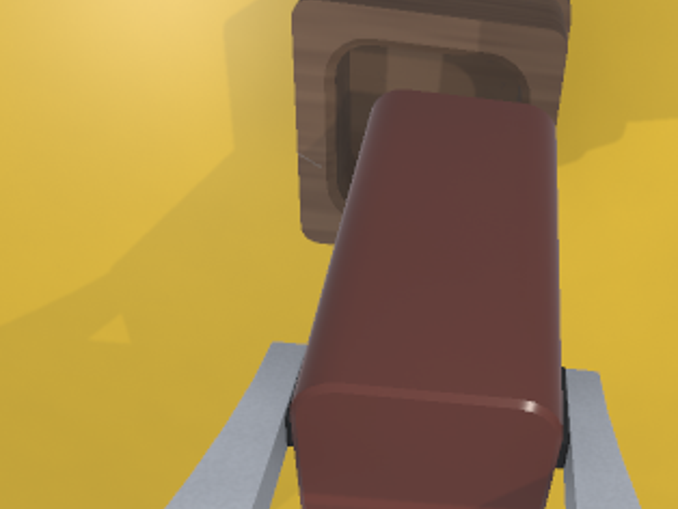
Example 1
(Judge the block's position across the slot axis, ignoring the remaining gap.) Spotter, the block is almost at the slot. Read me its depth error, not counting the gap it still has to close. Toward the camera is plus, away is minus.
-3.3 mm
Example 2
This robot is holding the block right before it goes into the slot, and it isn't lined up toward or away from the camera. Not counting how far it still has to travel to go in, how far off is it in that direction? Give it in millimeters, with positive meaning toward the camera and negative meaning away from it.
-3.3 mm
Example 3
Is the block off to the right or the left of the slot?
It's off to the right.
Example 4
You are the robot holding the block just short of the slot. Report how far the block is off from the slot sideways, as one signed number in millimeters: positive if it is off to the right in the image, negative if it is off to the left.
+8.9 mm
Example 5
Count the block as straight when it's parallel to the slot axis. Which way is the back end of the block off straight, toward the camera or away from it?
Away from the camera, by 8°.
